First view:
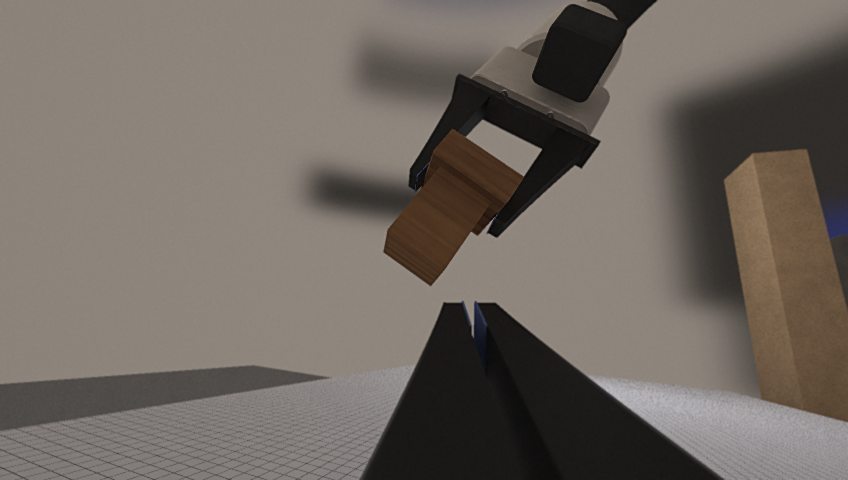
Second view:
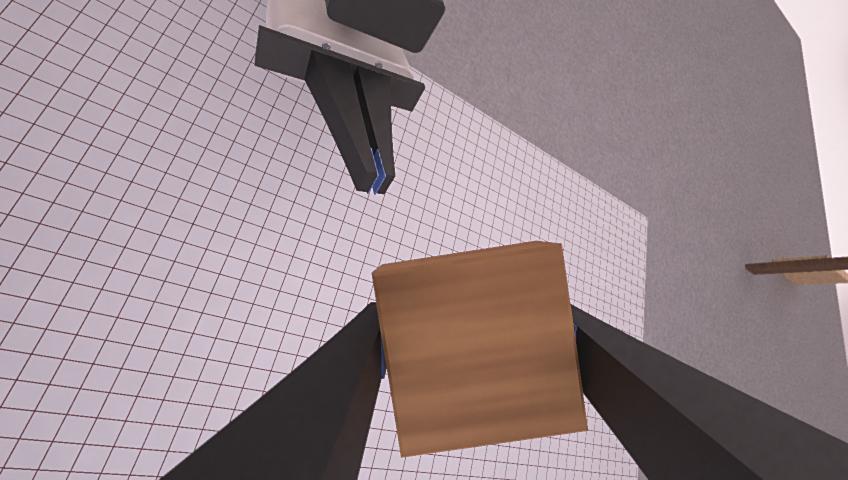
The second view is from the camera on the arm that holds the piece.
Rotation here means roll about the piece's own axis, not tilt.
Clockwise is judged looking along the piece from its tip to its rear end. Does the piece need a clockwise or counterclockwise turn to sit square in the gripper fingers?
Counterclockwise
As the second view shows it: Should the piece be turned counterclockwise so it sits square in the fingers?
No
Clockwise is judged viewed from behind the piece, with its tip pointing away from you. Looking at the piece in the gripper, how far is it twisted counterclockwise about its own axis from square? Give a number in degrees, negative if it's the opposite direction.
9
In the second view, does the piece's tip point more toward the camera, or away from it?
Away
